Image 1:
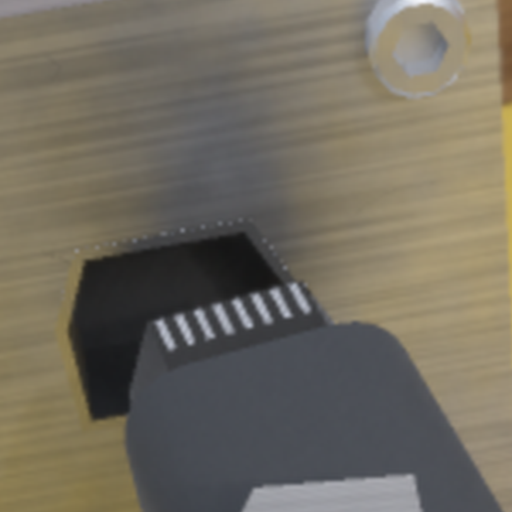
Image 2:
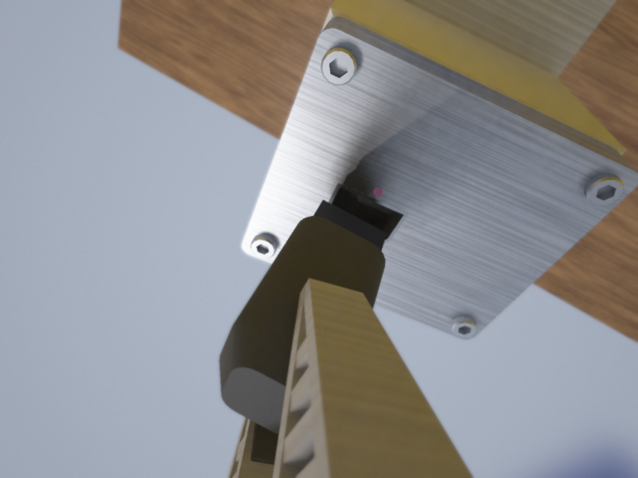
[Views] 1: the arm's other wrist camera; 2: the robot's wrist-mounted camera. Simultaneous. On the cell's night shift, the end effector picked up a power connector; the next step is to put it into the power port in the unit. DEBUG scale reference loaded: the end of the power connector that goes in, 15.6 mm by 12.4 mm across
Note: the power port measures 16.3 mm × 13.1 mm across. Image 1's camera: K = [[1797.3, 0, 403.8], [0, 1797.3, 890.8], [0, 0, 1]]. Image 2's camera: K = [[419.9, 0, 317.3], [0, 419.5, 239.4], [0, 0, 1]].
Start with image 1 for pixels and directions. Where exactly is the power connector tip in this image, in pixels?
(239, 376)

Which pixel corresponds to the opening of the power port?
(181, 326)

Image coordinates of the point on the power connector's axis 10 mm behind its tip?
(279, 458)

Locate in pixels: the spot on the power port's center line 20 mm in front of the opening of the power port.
(210, 498)

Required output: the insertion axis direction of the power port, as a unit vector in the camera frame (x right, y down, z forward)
[-0.17, -0.76, 0.63]

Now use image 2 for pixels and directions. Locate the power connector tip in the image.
(343, 235)

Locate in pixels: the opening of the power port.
(360, 221)

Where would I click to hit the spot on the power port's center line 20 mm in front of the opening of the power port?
(352, 278)

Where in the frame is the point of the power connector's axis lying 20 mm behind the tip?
(317, 292)

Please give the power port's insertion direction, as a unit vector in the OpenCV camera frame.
[0.15, -0.61, 0.78]

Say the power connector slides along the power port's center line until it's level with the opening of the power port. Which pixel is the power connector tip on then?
(346, 216)

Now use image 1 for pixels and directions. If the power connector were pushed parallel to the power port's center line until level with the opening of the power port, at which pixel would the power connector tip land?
(227, 316)

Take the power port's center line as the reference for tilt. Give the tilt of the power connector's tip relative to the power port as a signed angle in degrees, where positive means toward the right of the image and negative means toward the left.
-9°
